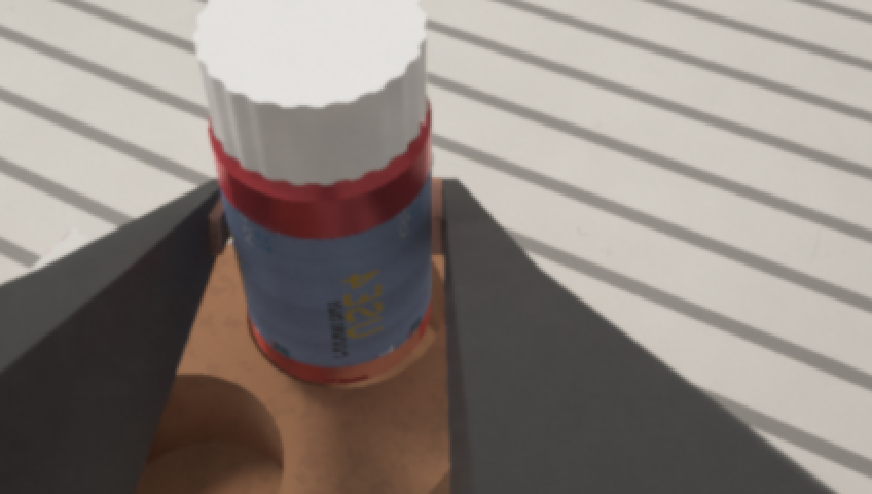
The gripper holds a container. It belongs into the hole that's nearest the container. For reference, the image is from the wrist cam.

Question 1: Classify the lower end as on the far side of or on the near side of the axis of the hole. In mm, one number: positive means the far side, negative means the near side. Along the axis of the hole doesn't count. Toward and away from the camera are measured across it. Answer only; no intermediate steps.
-4.8
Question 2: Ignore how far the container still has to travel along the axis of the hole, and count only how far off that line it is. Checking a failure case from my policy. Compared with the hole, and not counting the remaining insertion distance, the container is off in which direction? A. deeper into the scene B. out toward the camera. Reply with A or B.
B
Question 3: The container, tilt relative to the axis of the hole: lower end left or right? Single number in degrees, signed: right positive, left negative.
-1
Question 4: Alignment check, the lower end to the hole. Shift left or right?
Right
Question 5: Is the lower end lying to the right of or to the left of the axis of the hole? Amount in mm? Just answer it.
0.9 mm left
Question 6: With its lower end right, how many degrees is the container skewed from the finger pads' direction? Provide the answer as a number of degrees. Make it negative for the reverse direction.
0
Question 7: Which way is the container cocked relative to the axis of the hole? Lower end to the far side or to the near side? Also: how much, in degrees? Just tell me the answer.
0°
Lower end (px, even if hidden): (341,313)
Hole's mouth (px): (346,301)
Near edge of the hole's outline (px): (359,386)
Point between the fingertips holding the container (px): (337,193)
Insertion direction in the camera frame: [0.03, 0.65, 0.76]
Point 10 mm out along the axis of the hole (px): (340,262)
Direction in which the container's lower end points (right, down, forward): [0.00, 0.65, 0.76]
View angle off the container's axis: 35°
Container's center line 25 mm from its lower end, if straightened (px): (325,205)
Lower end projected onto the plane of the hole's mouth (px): (343,327)
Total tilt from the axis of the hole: 2°
